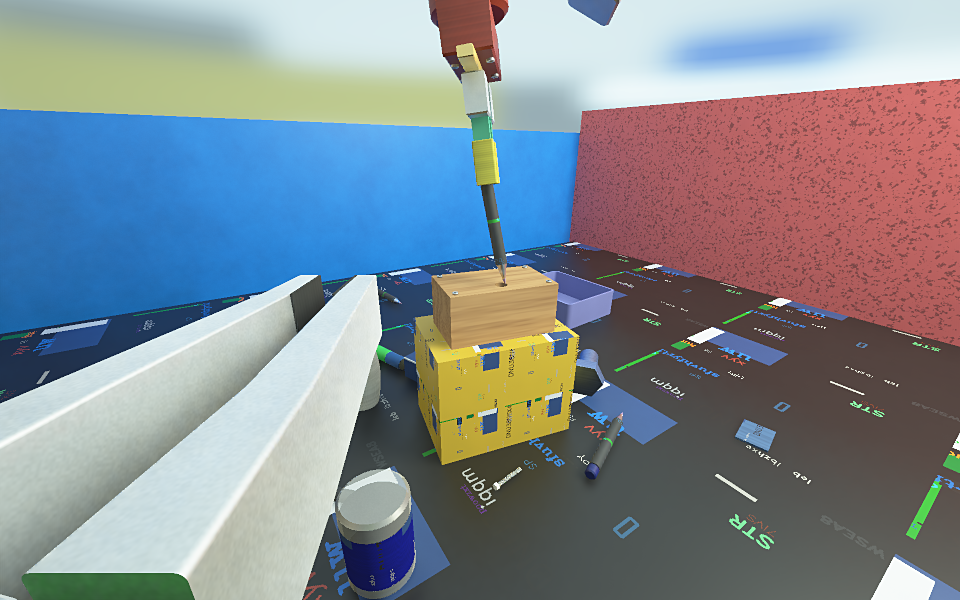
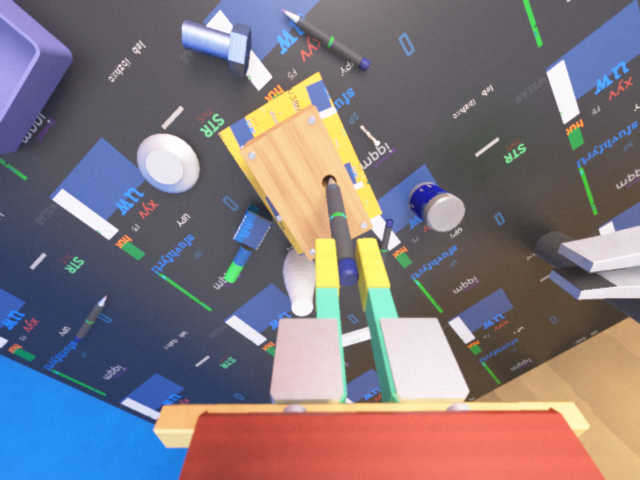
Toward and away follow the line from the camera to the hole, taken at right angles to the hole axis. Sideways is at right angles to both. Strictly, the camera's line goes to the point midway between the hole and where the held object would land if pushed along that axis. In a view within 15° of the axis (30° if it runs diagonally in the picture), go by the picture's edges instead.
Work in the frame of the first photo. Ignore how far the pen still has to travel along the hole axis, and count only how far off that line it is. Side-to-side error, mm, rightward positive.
3 mm
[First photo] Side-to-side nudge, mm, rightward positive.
-3 mm
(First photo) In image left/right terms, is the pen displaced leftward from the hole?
No
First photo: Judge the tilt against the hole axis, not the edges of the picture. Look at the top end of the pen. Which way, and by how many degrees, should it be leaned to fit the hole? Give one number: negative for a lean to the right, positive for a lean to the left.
-12°
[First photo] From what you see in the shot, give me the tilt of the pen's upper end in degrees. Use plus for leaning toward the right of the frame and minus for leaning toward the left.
-12°
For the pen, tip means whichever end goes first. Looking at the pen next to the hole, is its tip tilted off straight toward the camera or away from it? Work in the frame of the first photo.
Its tip is tilted off toward the camera.
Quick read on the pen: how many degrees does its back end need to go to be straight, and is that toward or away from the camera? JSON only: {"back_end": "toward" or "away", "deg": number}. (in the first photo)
{"back_end": "toward", "deg": 4}
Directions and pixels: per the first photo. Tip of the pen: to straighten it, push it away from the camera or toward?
Away
